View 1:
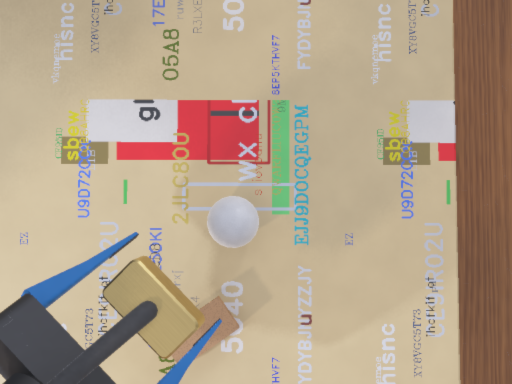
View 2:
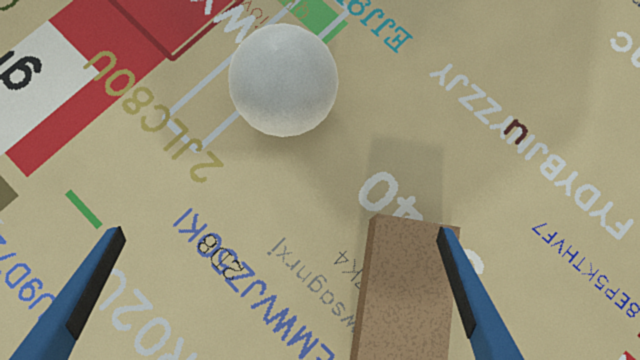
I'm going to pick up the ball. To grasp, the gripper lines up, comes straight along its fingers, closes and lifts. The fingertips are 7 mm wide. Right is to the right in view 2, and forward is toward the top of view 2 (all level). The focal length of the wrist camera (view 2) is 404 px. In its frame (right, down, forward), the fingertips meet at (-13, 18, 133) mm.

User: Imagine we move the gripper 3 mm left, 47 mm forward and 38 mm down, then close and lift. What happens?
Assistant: A finger catches its edge, and pushes it aside.

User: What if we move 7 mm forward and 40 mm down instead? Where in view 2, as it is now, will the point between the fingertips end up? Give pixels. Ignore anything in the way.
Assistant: (289, 222)
